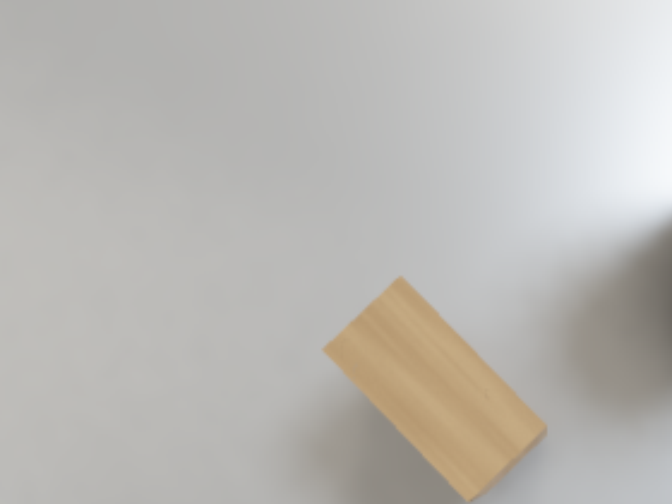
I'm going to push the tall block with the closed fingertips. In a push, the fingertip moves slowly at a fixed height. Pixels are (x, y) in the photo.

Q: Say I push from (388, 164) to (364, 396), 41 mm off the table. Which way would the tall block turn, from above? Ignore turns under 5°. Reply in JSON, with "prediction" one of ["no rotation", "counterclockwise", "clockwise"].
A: {"prediction": "counterclockwise"}
